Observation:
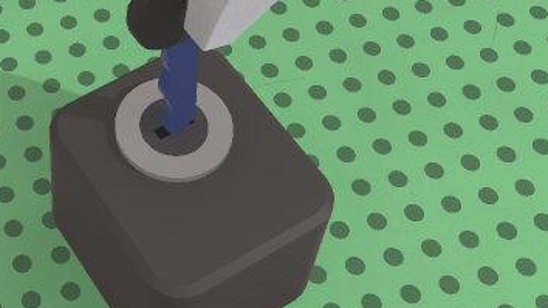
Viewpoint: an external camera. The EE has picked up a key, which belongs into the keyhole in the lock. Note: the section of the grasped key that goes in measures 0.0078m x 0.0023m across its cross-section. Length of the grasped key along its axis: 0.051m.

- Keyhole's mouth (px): (173, 126)
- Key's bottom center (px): (175, 128)
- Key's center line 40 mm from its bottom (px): (179, 5)
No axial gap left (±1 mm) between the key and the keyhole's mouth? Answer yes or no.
Yes
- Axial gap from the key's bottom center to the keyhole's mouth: 0.2 mm
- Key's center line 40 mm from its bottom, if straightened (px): (189, 9)
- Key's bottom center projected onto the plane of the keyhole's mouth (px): (175, 129)
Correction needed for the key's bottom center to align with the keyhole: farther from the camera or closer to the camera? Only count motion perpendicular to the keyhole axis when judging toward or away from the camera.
Farther
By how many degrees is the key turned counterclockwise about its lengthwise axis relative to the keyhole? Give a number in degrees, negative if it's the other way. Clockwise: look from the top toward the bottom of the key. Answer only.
0
